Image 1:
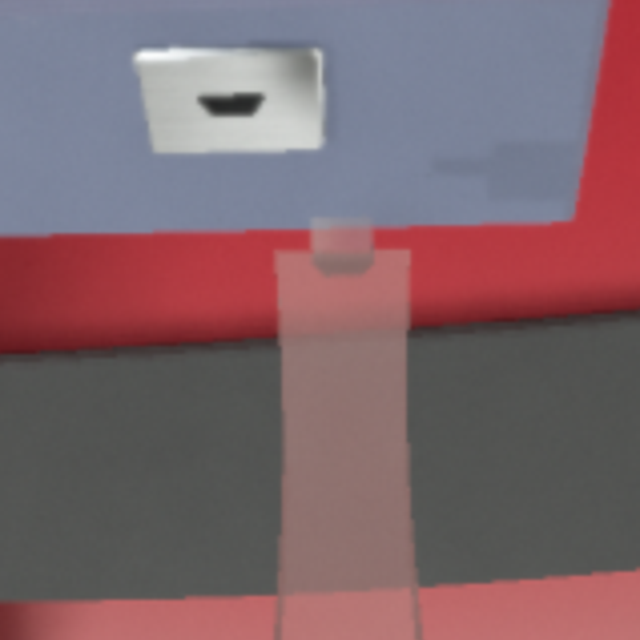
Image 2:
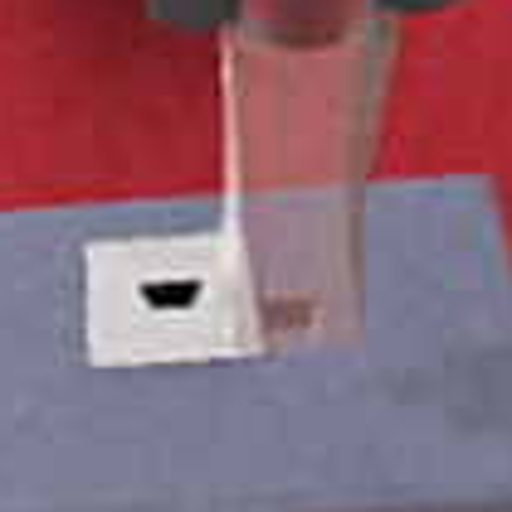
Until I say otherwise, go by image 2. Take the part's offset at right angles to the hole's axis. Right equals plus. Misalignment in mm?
11 mm

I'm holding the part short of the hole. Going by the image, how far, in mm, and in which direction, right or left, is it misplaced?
11 mm, right

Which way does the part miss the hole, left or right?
right

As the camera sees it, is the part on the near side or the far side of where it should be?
the near side

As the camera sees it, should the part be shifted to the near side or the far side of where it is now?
the far side
